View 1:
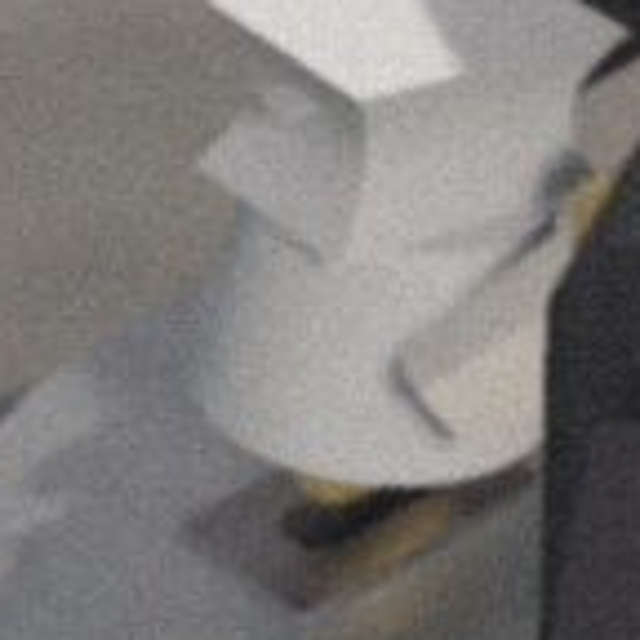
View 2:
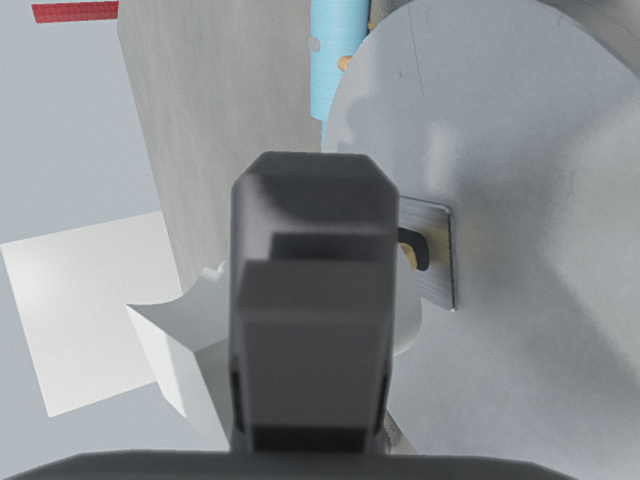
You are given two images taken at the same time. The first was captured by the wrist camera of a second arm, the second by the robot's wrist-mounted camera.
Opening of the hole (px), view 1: (361, 499)
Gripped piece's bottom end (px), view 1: (365, 468)
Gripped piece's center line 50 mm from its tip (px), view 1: (424, 27)
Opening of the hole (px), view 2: (404, 246)
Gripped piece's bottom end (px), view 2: (390, 254)
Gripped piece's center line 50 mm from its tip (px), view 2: (181, 375)
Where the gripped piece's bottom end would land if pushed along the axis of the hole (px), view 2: (405, 249)
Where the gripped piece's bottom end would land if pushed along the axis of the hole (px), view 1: (370, 499)
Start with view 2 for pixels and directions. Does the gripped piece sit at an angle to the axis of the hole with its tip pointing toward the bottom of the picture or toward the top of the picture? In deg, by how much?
Up, 10.7°
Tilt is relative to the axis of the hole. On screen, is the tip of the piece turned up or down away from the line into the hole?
up
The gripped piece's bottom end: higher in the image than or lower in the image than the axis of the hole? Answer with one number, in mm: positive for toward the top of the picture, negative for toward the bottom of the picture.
-0.8
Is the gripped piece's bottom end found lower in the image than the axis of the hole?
Yes
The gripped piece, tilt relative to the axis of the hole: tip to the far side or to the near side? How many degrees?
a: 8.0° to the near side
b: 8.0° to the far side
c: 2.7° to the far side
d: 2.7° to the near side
b
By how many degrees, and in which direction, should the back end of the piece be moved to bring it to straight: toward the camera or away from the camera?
8.0°, away from the camera
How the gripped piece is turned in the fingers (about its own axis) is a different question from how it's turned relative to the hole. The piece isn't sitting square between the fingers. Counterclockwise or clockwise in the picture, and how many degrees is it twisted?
Counterclockwise, 23.0°
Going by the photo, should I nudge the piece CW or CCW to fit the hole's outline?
Nudge it 2.6° CW.
